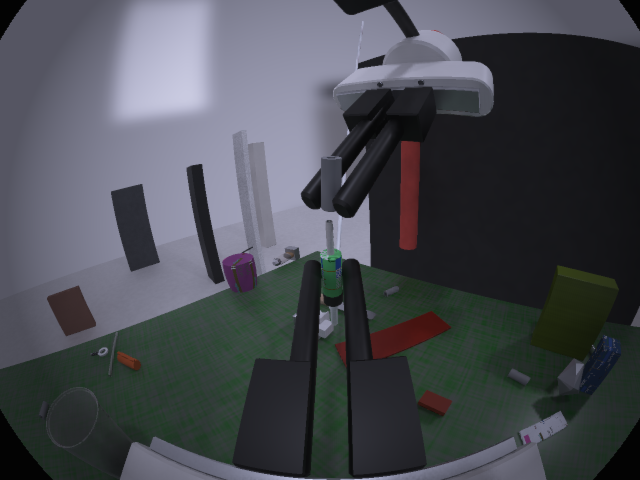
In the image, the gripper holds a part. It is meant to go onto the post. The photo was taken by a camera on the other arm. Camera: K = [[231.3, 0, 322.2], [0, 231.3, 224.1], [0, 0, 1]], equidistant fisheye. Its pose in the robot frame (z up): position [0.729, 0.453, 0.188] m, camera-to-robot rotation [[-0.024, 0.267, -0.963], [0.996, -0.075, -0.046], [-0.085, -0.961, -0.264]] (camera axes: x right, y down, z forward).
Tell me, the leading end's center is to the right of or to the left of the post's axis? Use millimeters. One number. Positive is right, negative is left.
+1
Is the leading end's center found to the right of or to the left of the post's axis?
Right
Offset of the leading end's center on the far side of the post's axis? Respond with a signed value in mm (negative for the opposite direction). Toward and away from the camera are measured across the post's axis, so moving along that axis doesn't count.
+1
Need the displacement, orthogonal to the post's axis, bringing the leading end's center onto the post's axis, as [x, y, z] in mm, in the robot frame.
[0.5, -1.4, -0.1]
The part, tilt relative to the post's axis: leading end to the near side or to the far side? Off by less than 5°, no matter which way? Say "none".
none
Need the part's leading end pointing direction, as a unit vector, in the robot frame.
[-0.18, -0.08, -0.98]
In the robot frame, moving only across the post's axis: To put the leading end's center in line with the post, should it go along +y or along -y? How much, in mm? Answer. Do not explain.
1 mm -y
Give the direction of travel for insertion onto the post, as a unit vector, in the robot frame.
[-0.16, -0.02, -0.99]
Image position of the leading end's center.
[330, 208]
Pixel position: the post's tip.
[328, 221]
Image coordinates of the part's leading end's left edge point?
[321, 208]
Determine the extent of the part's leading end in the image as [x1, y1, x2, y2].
[321, 205, 340, 212]
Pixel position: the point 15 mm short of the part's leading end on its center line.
[331, 179]
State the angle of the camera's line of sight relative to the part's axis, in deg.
68
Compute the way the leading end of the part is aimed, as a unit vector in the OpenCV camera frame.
[0.00, 0.90, 0.43]
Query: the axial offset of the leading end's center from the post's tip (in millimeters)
7
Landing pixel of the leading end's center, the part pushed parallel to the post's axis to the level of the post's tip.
[331, 220]
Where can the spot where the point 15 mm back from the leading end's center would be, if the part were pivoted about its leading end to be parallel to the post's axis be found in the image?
[329, 179]
